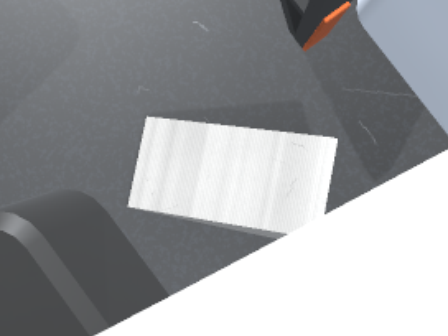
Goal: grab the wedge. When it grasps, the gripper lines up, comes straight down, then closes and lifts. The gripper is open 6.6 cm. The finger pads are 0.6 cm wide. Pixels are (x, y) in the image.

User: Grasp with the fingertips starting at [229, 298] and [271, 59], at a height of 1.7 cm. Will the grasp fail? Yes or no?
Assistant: No
